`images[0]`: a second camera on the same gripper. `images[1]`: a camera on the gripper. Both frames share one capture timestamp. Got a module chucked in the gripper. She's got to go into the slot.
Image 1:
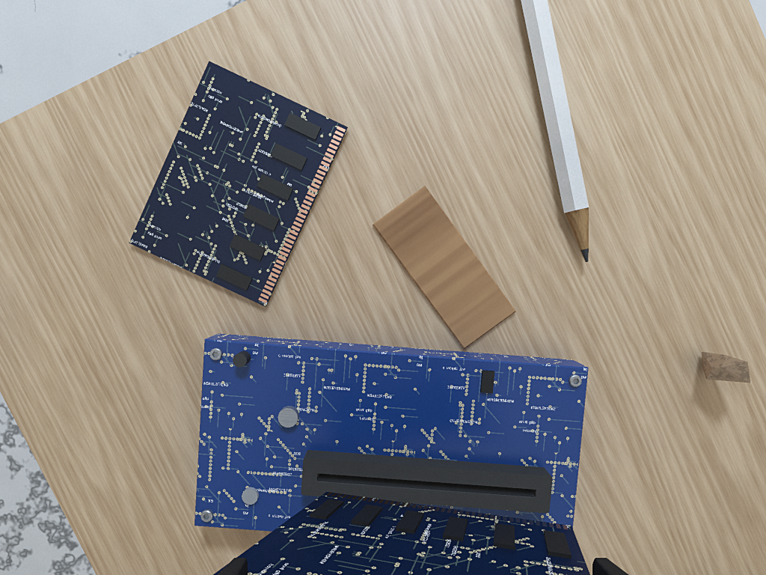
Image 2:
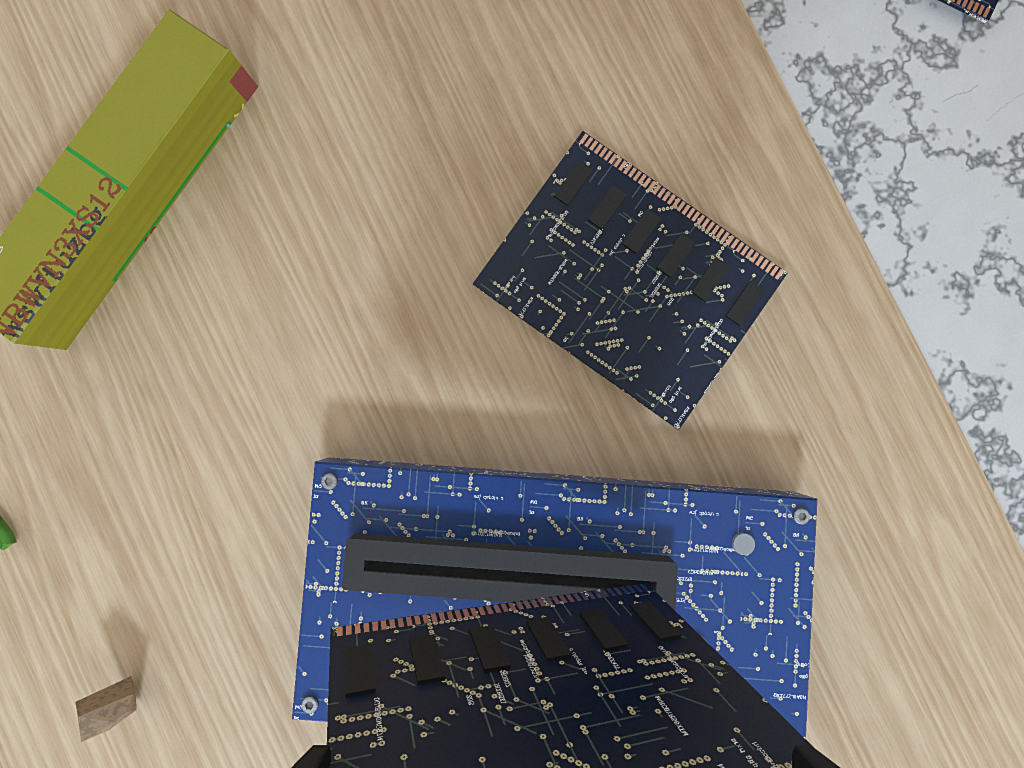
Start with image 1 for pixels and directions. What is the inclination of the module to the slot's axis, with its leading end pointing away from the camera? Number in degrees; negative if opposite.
16

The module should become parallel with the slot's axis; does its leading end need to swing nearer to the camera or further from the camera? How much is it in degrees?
Nearer, 16°

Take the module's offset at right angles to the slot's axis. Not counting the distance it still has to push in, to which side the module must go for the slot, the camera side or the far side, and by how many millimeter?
To the far side, 1.2 mm.

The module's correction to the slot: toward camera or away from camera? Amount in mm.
Away from camera, 1.2 mm.

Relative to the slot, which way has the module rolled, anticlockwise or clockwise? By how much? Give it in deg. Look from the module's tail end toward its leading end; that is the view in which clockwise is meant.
Anticlockwise, 4°

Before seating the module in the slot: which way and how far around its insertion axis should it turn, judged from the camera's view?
clockwise 4°
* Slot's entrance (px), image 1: [426, 485]
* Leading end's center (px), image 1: [438, 509]
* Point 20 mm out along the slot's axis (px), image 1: [432, 516]
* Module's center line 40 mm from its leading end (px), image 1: [413, 564]
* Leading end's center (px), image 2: [502, 605]
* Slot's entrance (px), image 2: [510, 576]
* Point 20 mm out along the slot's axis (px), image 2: [510, 600]
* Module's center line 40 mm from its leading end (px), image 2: [560, 722]
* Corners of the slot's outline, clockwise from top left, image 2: [366, 560], [654, 581], [653, 592], [365, 571]
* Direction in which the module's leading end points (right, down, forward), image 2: [-0.29, -0.17, 0.94]
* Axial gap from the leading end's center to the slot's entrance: 18.7 mm
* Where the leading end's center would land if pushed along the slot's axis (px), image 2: [502, 582]
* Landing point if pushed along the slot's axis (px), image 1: [432, 481]
